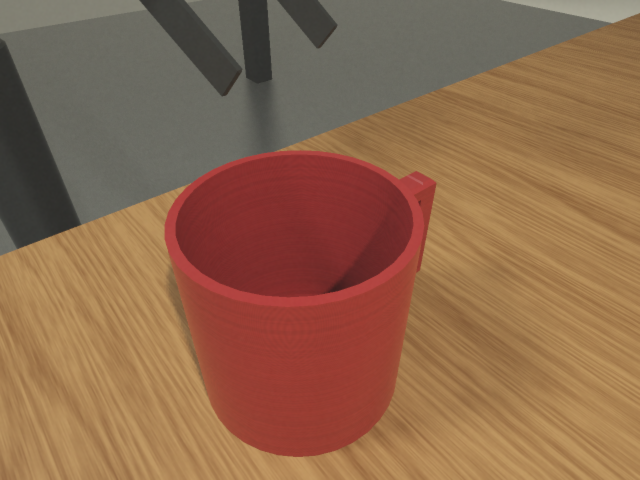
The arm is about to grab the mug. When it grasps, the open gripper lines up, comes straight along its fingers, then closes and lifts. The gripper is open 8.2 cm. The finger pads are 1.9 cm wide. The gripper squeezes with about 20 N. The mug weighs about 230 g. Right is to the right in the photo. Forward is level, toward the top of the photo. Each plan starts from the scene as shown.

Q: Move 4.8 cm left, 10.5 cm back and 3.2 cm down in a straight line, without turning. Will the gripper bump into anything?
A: No

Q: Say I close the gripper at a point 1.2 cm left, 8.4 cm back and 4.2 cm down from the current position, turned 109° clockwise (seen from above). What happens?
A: A finger hits the mug on the way in.

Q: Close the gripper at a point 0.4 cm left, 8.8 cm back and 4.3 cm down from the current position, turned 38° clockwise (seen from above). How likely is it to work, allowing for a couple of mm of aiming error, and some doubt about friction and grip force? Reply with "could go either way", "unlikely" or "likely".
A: unlikely

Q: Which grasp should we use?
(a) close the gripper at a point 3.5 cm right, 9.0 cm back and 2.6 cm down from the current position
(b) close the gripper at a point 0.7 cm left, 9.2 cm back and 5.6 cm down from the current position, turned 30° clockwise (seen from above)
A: (a)

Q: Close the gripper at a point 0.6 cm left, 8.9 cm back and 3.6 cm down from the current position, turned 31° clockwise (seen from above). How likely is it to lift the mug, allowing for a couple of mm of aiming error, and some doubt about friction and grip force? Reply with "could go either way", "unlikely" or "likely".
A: unlikely

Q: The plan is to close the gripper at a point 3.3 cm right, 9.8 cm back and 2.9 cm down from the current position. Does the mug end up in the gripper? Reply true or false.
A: true

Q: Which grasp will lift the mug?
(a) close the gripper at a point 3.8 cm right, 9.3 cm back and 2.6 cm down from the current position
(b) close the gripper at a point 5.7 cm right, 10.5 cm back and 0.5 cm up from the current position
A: (a)

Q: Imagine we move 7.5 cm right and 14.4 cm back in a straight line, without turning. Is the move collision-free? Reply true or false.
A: true

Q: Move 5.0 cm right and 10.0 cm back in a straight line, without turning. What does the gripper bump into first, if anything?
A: Nothing
